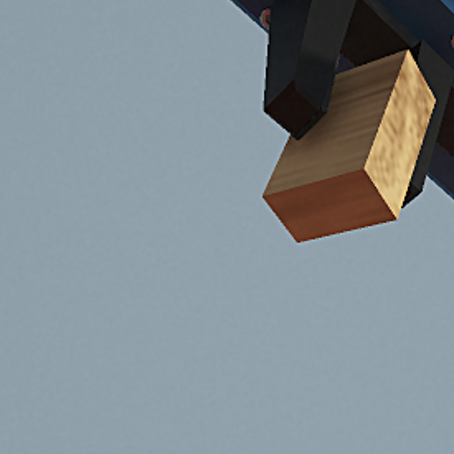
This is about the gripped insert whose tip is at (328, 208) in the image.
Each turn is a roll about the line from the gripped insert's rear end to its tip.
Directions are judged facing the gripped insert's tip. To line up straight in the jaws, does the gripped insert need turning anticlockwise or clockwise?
Anticlockwise
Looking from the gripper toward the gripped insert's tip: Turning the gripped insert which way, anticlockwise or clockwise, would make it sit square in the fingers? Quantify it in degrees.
Clockwise, 19 degrees
